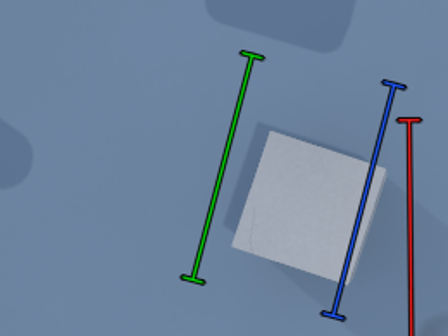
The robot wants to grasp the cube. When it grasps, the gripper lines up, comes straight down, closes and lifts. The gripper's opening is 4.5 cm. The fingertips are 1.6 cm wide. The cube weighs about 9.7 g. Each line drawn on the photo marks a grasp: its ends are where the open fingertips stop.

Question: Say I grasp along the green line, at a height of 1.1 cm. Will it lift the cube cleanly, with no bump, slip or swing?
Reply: No
